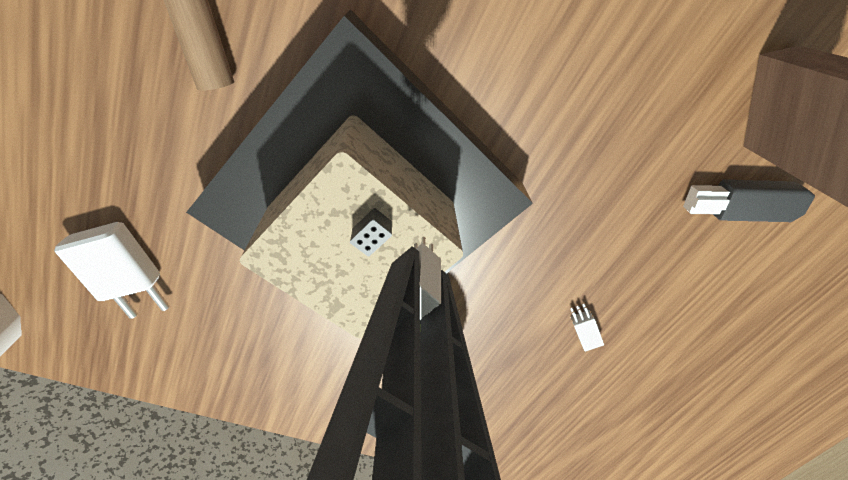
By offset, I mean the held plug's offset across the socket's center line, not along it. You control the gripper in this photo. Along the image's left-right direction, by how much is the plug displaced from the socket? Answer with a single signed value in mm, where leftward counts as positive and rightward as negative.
-16.3 mm
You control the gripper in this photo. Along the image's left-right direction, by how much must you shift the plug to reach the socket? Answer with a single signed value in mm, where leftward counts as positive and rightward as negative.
+16.3 mm
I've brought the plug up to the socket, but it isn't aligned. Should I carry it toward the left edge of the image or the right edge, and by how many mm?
The left edge, 16.3 mm
